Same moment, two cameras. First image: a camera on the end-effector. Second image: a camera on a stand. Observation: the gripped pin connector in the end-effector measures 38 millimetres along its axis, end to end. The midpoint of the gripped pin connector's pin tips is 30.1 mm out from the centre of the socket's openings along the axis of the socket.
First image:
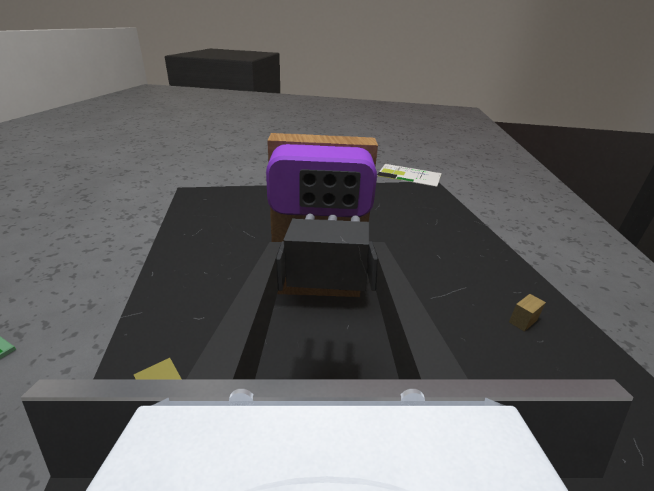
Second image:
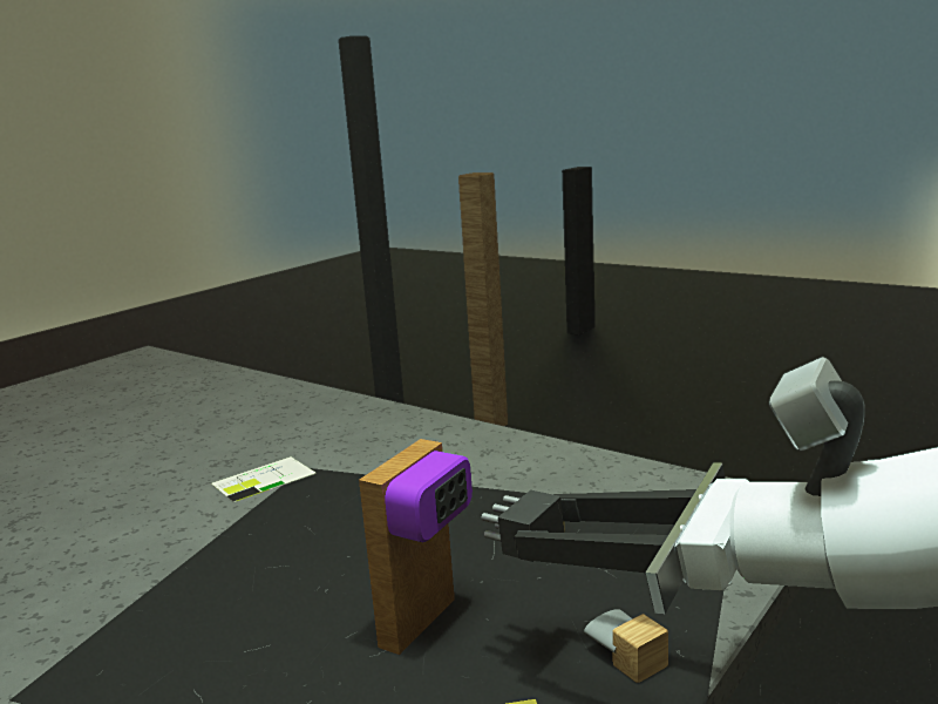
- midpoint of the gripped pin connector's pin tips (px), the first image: (332, 228)
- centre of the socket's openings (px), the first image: (329, 190)
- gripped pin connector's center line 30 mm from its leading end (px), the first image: (327, 257)
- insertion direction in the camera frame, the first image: [0.00, -0.53, 0.85]
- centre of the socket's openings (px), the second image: (452, 495)
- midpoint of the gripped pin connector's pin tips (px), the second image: (495, 516)
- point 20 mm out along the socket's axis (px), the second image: (479, 501)
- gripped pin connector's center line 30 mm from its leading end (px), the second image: (536, 525)
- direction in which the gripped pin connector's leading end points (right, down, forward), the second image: [-0.80, -0.08, 0.59]
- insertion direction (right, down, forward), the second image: [-0.86, -0.10, 0.50]
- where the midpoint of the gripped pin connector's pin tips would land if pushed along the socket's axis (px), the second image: (455, 507)
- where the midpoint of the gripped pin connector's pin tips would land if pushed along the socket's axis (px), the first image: (332, 204)
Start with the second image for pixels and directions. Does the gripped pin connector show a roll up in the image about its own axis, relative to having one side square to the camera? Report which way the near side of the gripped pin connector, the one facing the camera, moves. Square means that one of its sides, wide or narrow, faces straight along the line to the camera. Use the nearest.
no
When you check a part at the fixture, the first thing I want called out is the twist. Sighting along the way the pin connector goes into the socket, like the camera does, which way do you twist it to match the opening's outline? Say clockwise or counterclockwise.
clockwise
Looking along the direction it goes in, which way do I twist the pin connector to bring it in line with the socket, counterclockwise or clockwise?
Twist it 3° clockwise.
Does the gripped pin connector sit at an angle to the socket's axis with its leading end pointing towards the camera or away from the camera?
away
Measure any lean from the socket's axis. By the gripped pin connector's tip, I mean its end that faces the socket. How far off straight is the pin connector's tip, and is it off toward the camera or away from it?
6°, away from the camera
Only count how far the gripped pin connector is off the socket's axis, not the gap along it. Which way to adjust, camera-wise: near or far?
Near.
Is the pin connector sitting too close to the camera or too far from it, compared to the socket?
Too far
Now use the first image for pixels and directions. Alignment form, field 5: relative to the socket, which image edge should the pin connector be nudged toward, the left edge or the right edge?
Left edge
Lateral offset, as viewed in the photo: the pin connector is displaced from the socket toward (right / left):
Right
